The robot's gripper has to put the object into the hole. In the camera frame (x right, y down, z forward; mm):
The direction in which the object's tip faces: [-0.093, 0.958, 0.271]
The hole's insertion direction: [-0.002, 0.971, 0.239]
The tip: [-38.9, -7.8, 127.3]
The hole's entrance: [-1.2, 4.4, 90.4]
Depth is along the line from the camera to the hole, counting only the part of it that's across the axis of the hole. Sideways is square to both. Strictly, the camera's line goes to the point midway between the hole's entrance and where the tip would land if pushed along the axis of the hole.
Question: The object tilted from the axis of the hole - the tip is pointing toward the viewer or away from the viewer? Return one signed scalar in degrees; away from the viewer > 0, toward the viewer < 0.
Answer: 3
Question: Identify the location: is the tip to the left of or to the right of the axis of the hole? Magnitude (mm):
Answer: Left, 29.8 mm
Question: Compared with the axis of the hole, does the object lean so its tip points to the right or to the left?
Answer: Left
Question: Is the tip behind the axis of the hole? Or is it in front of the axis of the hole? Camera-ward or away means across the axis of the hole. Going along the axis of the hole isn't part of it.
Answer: Behind
